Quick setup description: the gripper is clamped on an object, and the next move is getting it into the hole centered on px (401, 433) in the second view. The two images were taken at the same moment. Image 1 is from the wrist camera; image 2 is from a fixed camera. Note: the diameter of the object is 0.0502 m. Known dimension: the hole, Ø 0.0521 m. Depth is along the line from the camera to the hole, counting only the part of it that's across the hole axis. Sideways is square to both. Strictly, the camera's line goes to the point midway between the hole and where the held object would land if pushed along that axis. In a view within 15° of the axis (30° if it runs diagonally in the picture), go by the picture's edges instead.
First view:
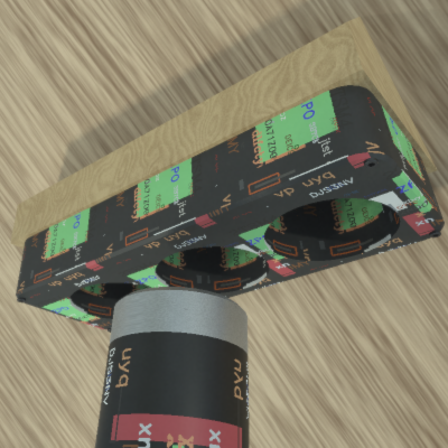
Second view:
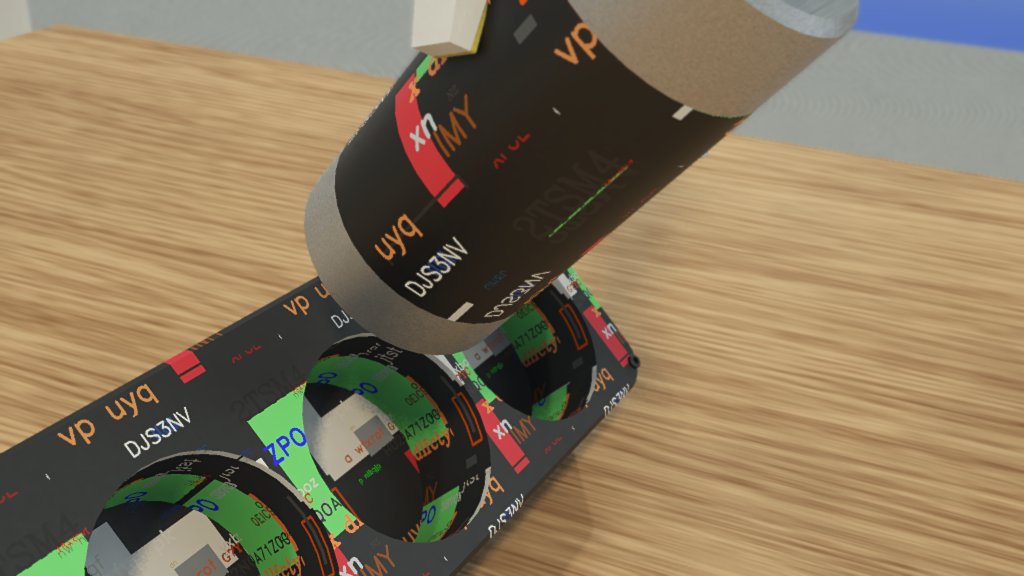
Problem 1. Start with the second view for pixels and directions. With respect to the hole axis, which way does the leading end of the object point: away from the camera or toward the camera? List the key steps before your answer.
Leading end at (405, 257)
50 mm back along its center line: (535, 123)
If it were straight, that would be at (551, 129)
The difference has a component of 8.2 px toward the camera
At about 2.83 px/mm, that's 8.2 / 2.83 = 2.9 mm
Its rear end leans asin(2.9 / 50) = 3° that way, so its leading end points away from the camera
Answer: Away
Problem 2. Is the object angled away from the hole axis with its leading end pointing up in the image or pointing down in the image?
Down
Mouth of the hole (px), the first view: (211, 272)
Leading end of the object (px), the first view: (180, 310)
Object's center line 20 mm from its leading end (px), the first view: (177, 364)
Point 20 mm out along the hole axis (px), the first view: (214, 315)
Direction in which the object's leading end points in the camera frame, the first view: [0.08, -0.82, 0.57]
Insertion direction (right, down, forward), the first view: [0.00, -0.82, 0.57]
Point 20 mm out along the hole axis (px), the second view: (452, 398)
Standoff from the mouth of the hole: 27.8 mm
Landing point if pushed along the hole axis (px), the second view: (339, 314)
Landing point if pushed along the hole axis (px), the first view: (179, 244)
